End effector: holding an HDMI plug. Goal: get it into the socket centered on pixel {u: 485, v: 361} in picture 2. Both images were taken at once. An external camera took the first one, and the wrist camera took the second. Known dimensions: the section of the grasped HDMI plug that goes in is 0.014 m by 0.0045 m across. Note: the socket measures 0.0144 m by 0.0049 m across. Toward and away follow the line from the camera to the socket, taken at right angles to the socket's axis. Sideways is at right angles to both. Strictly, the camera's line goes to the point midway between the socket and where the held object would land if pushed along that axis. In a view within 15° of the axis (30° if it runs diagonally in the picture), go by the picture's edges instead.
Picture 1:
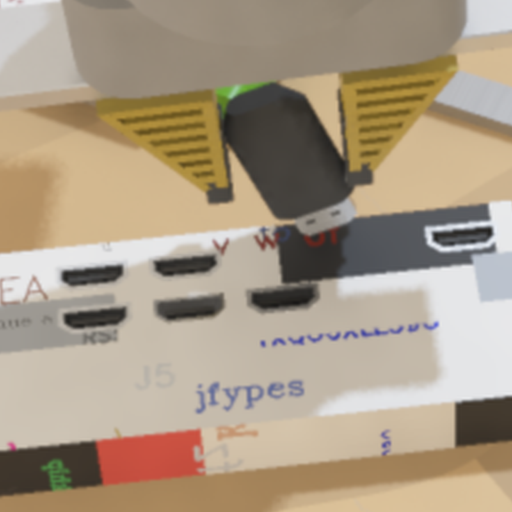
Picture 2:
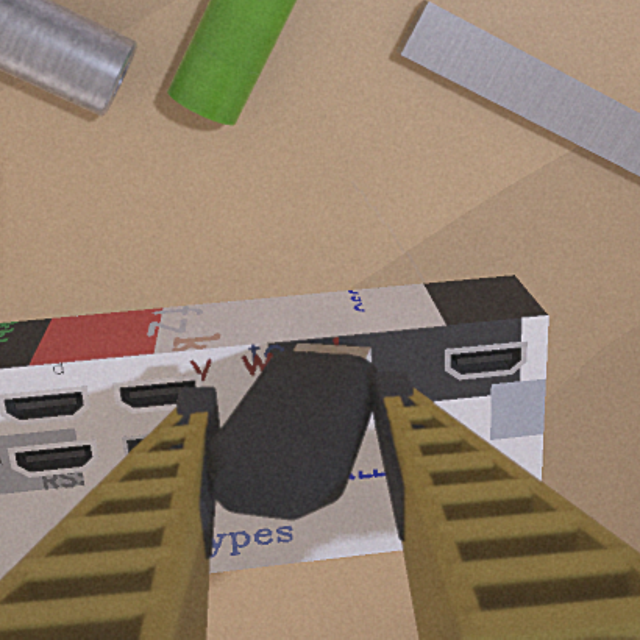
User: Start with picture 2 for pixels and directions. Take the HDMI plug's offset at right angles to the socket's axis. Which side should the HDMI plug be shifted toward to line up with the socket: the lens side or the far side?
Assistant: the far side
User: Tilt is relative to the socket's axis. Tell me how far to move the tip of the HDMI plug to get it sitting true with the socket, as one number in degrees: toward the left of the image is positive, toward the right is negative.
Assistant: 16.3°
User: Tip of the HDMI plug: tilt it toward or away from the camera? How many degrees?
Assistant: Toward, 13.5°
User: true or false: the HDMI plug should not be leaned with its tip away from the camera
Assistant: true
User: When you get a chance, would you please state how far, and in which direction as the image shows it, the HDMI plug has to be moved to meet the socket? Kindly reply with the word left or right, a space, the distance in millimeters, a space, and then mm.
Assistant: right 26.4 mm
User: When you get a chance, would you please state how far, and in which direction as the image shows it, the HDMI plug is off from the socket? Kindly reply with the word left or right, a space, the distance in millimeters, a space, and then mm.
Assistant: left 26.4 mm
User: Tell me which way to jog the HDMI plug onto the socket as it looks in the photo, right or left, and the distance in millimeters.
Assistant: Right, 26.4 millimeters
